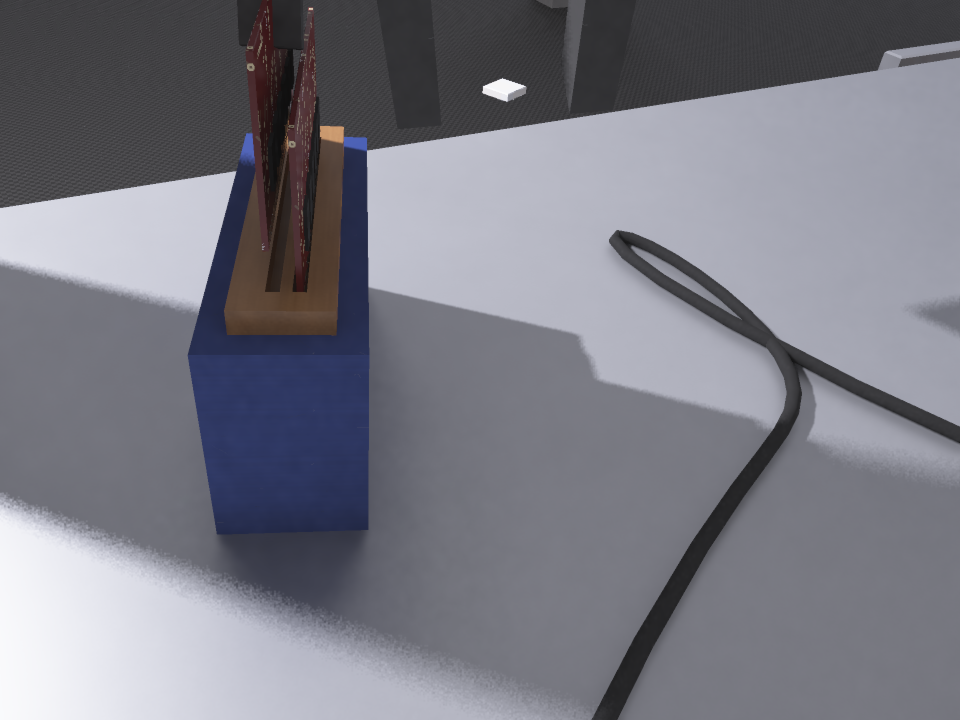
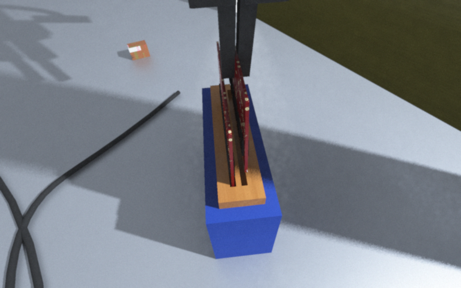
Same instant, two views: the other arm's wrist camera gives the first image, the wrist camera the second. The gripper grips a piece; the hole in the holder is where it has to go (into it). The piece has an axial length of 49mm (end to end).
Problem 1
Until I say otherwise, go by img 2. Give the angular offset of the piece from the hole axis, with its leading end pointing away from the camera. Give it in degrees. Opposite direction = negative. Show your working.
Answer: Leading end at (236, 116)
30 mm back along its center line: (235, 78)
If it were straight, that would be at (235, 78)
The difference has a component of 0.0 px farther from the camera
At about 0.94 px/mm, that's 0.0 / 0.94 = 0.0 mm
Its top leans asin(0.0 / 30) = 0° that way
Final answer: 0
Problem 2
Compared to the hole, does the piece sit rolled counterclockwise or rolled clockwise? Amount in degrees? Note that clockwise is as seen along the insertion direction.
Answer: 0°
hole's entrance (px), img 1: (285, 202)
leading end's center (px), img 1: (280, 167)
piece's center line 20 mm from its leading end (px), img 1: (276, 100)
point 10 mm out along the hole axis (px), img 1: (283, 171)
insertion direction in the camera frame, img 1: [-0.09, 0.79, 0.61]
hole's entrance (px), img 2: (235, 128)
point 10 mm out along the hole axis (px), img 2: (235, 118)
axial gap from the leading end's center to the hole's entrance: 11.4 mm
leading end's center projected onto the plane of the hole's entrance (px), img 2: (236, 128)
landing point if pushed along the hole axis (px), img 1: (282, 202)
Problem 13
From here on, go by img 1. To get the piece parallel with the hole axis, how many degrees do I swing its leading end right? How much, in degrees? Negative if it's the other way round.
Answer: 0
